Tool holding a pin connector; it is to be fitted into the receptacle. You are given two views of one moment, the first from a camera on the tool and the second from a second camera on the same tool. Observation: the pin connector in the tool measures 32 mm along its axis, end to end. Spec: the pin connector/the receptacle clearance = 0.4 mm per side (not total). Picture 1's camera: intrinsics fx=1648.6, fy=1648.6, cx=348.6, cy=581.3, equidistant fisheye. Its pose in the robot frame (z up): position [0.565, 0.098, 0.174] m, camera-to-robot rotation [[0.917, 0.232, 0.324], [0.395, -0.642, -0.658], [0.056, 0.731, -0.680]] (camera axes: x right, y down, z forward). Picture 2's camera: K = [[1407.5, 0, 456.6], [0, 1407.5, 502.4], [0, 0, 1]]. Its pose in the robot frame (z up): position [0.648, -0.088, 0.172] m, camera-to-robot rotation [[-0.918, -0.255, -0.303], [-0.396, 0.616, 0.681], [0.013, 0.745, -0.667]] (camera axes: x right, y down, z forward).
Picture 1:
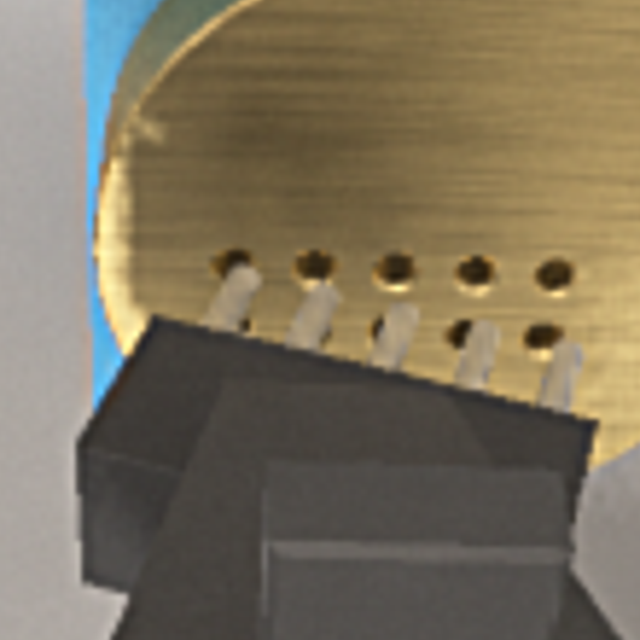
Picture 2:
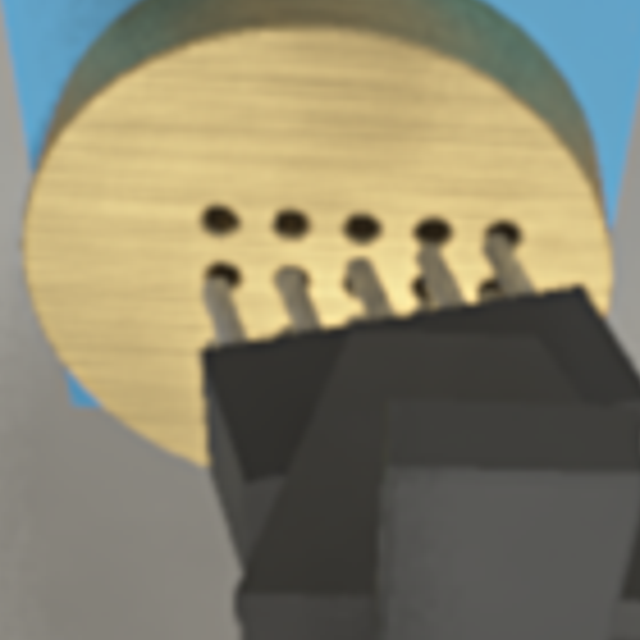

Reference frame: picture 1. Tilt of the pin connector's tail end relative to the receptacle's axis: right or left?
Left
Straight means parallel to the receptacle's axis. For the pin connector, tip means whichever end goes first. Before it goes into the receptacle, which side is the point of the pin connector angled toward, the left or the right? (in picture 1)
It's angled toward the right.
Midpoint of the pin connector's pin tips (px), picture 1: (400, 346)
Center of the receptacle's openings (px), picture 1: (392, 304)
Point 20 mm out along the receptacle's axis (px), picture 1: (409, 437)
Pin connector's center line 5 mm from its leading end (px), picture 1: (387, 378)
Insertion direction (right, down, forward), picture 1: [-0.06, -0.73, 0.68]
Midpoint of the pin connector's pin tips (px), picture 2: (357, 295)
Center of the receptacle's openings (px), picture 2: (361, 257)
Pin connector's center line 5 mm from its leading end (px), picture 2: (370, 323)
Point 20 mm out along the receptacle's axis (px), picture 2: (355, 376)
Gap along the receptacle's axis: 6.8 mm
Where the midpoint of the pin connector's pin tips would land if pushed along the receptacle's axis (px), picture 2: (359, 257)
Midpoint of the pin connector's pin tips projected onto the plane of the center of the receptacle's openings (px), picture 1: (395, 304)
